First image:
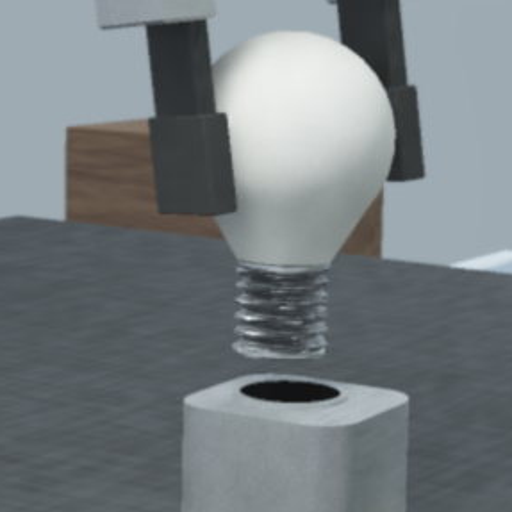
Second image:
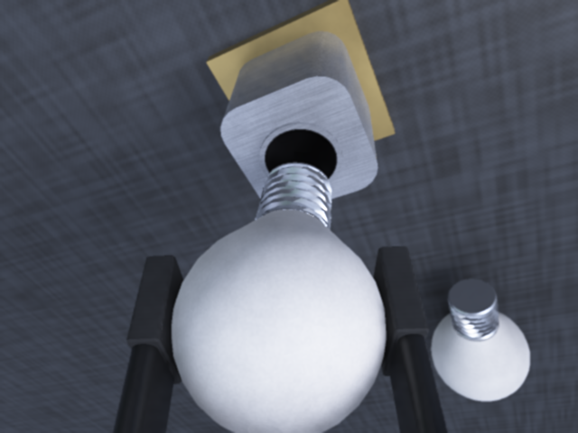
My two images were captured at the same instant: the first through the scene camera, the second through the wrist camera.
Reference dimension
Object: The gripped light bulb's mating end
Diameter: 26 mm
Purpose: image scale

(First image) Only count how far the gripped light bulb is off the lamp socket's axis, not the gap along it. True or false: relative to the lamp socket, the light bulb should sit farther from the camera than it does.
False
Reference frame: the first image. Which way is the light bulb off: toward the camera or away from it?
Away from the camera, 5.5 mm.
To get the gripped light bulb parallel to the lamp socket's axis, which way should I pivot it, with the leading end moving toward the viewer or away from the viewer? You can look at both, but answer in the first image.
away
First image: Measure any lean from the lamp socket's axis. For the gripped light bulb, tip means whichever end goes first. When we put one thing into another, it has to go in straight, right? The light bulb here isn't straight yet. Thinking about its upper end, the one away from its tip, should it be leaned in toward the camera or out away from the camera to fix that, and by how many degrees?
In toward the camera, 2 degrees.
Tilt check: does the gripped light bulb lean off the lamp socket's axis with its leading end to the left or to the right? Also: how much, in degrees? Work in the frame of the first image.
1 deg left
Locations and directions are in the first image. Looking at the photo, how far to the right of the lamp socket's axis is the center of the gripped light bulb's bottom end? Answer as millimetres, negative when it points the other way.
-3.2
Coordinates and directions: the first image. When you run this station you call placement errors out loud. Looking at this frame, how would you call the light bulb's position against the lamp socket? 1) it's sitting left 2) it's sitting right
1
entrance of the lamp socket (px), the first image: [290, 391]
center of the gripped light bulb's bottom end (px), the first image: [279, 352]
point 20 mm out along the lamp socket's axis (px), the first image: [291, 319]
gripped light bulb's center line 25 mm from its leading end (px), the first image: [283, 262]
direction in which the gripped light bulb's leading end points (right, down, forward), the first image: [-0.04, 1.00, 0.09]
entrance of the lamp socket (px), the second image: [300, 160]
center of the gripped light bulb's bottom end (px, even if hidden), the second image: [297, 189]
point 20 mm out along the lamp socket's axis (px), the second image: [298, 194]
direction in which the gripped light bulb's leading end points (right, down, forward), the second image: [0.10, -0.67, 0.73]
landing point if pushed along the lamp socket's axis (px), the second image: [298, 174]
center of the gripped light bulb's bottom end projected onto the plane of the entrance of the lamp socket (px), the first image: [278, 386]
